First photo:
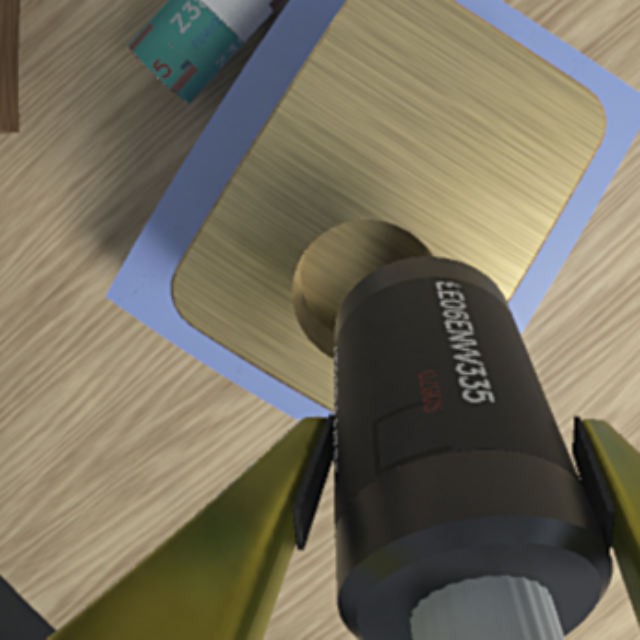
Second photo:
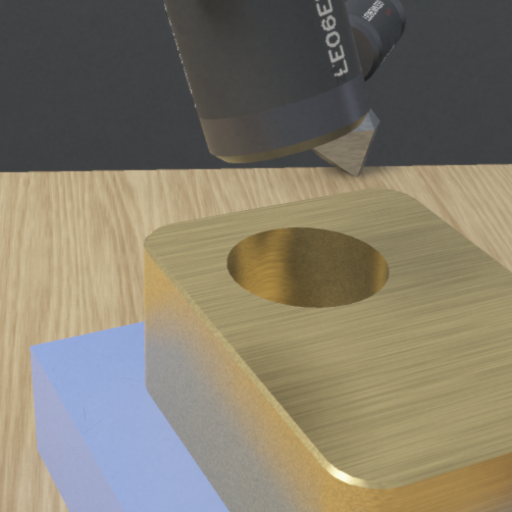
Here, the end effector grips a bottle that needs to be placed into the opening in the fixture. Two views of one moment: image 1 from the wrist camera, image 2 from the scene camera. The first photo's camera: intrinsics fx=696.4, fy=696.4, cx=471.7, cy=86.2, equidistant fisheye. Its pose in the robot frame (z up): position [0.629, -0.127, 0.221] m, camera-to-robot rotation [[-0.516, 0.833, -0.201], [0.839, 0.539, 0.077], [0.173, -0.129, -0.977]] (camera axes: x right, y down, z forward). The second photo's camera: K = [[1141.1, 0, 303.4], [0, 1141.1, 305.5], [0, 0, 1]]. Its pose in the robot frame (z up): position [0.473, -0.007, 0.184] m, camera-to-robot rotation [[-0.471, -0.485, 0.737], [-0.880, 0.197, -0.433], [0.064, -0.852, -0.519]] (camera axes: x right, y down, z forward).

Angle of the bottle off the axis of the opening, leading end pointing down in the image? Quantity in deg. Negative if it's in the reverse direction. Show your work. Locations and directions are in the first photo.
Leading end at [423, 327]
50 mm back along its center line: [468, 553]
If it were straight, that would be at [473, 423]
The difference has a component of 142.4 px down in the image
At about 7.68 px/mm, that's 142.4 / 7.68 = 18.5 mm
Its tail end leans asin(18.5 / 50) = 22° that way, so its leading end points up in the image
Answer: -22

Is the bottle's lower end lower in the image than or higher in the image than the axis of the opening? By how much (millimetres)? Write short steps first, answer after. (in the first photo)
Leading end at [423, 327], opening at [368, 295]
Gap along the axis ≈ 30.6 mm
Pushed straight in, it lands at [408, 297]
Its miss has a component of 2.9 px down in the image
Scale that way ≈ 4.48 px/mm
Offset = 2.9 / 4.48 = 0.6 mm
Answer: 0.6 mm lower
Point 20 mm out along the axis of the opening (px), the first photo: [371, 312]
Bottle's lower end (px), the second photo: [292, 138]
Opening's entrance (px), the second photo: [308, 265]
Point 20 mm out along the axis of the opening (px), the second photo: [314, 175]
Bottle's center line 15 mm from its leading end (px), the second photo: [270, 59]
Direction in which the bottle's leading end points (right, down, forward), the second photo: [0.26, 0.91, 0.33]
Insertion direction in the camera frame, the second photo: [-0.06, 0.85, 0.52]
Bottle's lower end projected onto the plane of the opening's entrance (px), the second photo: [283, 281]

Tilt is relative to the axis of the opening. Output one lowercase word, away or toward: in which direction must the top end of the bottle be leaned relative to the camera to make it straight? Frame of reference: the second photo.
toward

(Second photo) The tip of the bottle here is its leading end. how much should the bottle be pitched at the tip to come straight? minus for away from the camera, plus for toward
-11°
